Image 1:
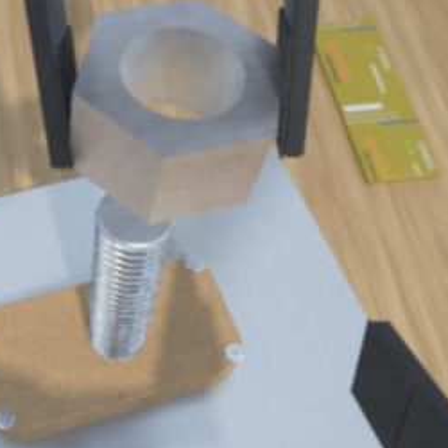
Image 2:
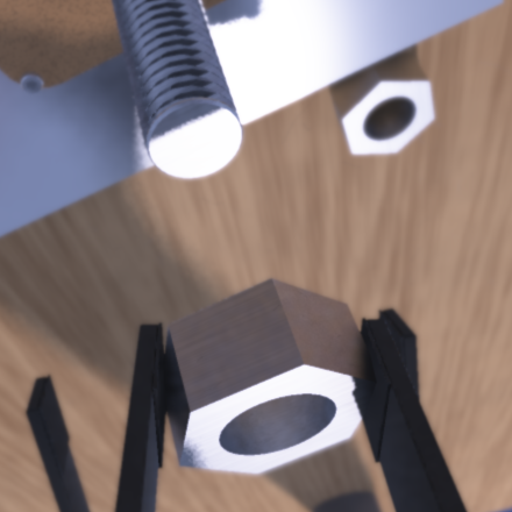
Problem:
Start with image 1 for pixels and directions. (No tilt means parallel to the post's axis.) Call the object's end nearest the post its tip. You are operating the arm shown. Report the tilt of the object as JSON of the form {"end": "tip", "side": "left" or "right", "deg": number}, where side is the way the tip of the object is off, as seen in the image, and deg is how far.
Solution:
{"end": "tip", "side": "left", "deg": 2}

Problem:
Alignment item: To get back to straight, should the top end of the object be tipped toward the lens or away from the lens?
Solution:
The top end should be tipped 2° toward the lens.

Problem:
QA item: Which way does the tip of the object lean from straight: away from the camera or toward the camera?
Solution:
The tip leans 2° toward the camera.

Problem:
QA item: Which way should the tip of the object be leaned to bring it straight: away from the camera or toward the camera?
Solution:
The tip should be leaned 2° away from the camera.

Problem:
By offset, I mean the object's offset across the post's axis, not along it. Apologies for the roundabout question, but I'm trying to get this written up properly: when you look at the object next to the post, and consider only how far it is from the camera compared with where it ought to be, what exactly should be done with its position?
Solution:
Move it farther from the camera

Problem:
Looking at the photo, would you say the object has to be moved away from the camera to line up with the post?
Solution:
Yes

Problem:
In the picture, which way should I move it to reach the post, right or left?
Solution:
left

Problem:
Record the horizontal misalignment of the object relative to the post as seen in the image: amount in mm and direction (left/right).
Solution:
3.5 mm right

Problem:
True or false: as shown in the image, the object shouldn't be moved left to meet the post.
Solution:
False
